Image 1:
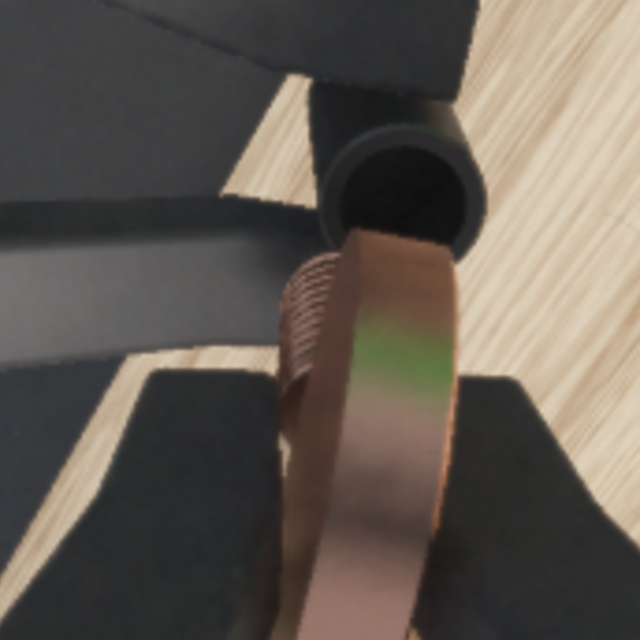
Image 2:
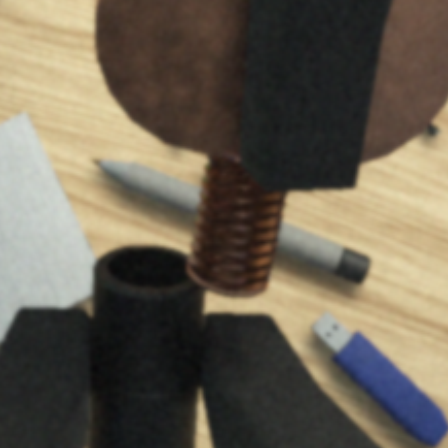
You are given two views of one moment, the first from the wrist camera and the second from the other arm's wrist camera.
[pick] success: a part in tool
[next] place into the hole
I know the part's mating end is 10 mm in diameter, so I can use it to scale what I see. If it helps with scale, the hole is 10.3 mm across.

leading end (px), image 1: (342, 302)
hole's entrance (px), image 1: (403, 206)
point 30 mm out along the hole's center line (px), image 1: (448, 374)
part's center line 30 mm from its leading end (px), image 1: (341, 535)
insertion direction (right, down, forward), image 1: [0.00, -0.23, 0.97]
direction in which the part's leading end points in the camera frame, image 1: [0.05, -0.33, 0.94]
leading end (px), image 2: (226, 277)
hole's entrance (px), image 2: (149, 267)
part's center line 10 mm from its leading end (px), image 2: (242, 198)
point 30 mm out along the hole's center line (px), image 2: (161, 20)
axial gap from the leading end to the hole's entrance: 1 mm
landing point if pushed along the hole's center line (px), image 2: (226, 282)
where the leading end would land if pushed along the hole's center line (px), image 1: (341, 299)
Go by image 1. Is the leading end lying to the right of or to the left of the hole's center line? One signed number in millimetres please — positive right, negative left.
-6
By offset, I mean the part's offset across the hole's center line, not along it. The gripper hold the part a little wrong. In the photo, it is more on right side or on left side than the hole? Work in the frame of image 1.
Left side
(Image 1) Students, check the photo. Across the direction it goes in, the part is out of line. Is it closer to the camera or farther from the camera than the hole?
Farther
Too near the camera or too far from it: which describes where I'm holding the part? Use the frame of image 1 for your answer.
Too far from it.
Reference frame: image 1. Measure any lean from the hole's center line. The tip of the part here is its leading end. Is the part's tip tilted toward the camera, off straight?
Yes.
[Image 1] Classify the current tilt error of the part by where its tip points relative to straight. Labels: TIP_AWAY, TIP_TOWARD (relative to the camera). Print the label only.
TIP_TOWARD
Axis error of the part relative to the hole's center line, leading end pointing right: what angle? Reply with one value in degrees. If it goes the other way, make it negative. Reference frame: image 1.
4
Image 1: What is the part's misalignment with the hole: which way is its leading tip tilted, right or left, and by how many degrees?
Right, 4 degrees
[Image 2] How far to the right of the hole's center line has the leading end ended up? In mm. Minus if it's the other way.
9
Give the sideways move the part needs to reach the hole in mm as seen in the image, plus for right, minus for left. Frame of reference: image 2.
-9 mm
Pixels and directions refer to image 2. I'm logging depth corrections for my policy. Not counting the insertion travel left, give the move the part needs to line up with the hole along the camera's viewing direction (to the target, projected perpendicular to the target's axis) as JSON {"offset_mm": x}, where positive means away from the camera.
{"offset_mm": 2}
